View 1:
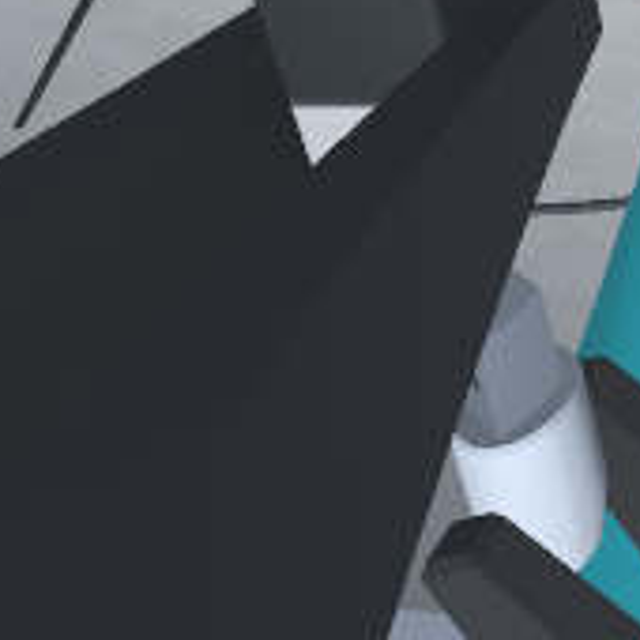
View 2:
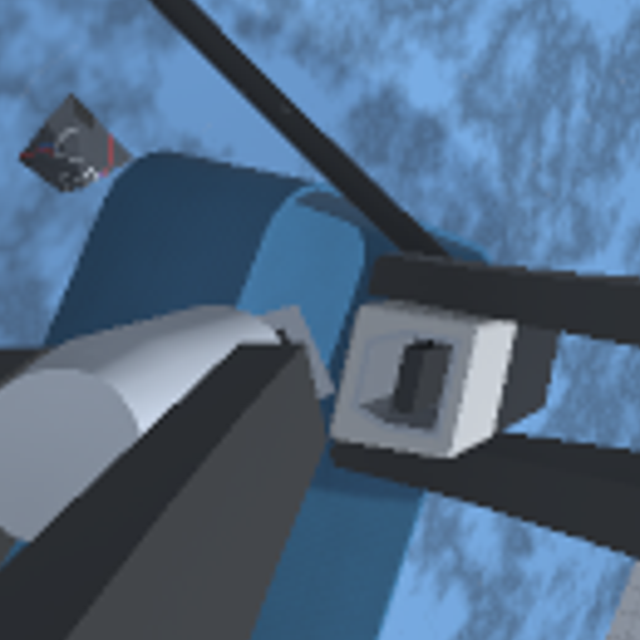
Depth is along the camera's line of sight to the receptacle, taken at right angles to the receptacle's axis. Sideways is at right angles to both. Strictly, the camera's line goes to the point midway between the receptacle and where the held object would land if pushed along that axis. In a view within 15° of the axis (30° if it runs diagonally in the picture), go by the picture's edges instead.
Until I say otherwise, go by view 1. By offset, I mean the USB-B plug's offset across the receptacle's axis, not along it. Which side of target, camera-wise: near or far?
Far.
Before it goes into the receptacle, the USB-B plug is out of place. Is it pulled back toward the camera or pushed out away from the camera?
Pushed out
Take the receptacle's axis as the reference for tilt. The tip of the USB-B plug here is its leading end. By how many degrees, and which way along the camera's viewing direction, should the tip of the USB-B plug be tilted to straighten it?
5° toward the camera
